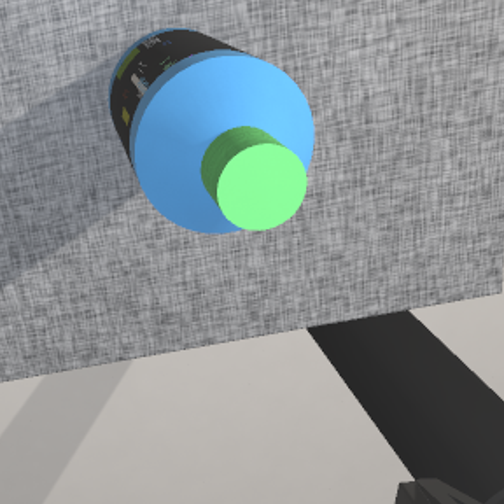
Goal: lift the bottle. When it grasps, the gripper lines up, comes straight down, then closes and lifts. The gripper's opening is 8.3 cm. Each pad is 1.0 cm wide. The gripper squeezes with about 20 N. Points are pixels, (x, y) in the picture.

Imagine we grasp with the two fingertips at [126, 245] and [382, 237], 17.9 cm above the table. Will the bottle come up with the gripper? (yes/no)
no
